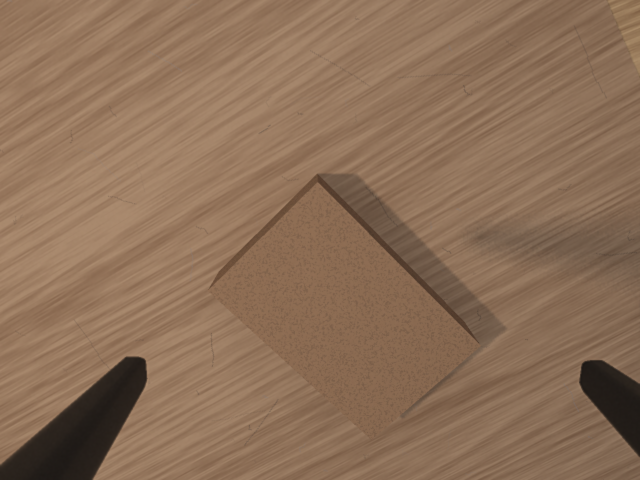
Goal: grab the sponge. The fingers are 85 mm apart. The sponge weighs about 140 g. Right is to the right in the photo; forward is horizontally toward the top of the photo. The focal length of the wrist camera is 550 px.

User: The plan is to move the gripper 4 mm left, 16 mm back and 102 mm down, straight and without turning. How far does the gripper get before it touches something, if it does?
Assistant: All the way

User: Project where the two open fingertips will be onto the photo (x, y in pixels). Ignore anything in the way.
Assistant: (219, 283) and (441, 285)

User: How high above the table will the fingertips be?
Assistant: 46 mm

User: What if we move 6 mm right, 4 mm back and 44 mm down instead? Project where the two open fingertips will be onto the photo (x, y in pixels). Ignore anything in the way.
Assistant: (216, 307) and (523, 310)

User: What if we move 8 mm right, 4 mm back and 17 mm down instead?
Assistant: (205, 351) and (577, 353)
